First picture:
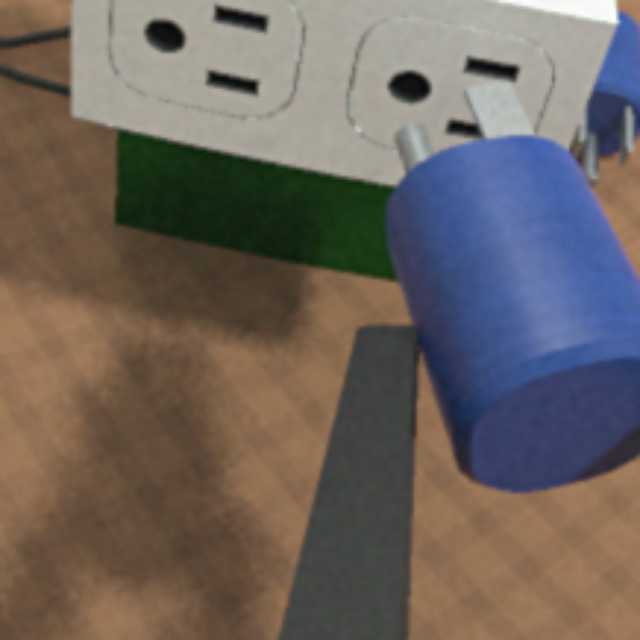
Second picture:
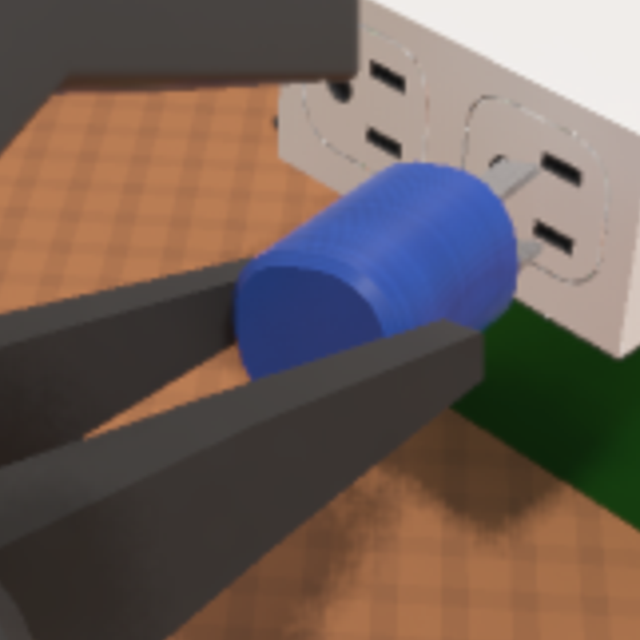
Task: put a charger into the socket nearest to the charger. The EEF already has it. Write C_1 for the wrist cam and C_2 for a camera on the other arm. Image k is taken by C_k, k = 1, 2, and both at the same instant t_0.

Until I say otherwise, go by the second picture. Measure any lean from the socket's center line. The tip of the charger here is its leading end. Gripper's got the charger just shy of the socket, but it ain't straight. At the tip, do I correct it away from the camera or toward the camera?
Toward

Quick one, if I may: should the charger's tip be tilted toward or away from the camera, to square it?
Toward

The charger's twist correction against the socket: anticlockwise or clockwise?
The twist correction is clockwise.

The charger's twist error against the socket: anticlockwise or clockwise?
The twist error is anticlockwise.

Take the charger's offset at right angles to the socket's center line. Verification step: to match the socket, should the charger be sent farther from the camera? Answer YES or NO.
YES

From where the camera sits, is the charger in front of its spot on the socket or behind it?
in front

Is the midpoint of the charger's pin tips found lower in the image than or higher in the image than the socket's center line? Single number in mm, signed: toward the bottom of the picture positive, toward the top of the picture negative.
-1.5
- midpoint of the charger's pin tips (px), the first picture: [450, 127]
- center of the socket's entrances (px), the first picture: [448, 94]
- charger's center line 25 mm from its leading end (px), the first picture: [499, 248]
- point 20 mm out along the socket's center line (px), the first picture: [442, 190]
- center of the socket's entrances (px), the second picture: [532, 190]
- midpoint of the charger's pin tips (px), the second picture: [492, 200]
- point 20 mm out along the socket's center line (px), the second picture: [445, 238]
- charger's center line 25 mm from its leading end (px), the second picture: [416, 262]
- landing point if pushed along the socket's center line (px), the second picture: [534, 177]
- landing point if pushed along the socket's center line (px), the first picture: [453, 82]

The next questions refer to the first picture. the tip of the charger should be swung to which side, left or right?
right
